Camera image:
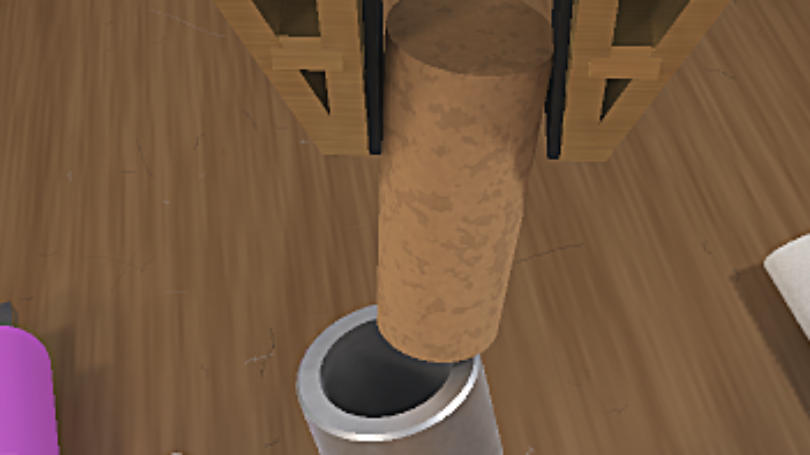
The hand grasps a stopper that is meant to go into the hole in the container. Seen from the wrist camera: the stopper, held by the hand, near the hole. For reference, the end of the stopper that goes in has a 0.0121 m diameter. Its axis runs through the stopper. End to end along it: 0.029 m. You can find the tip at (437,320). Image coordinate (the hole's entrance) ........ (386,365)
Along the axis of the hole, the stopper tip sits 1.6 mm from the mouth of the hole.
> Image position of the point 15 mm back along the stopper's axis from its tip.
(453,183)

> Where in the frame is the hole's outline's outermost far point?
(374,319)

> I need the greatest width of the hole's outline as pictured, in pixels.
137

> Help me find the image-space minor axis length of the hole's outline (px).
98

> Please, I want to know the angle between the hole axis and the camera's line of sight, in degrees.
44.5

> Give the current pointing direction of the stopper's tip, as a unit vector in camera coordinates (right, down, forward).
[-0.12, 0.69, 0.71]

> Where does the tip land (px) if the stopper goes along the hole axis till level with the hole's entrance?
(440,332)

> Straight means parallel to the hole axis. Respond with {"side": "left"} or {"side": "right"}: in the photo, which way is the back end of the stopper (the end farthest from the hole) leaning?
{"side": "right"}

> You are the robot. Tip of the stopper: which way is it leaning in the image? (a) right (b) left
b

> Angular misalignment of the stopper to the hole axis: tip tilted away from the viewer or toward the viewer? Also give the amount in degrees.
0.3° toward

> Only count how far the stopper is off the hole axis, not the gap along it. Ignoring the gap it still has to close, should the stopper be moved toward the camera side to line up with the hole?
Yes

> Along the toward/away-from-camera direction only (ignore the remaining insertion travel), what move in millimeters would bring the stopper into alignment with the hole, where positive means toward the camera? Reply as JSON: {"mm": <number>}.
{"mm": 2.1}

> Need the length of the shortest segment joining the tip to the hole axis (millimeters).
5.9
